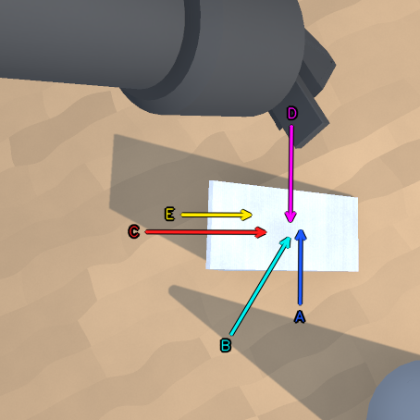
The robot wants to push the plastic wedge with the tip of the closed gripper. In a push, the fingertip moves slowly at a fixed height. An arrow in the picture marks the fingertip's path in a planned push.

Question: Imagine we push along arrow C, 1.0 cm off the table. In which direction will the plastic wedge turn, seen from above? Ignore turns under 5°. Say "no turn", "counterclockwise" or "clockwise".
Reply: no turn

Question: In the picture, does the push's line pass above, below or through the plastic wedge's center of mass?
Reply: Through it

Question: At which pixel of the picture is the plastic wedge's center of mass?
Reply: (270, 231)

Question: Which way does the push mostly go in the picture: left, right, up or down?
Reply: right

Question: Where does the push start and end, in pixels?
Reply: From (146, 231) to (264, 232)
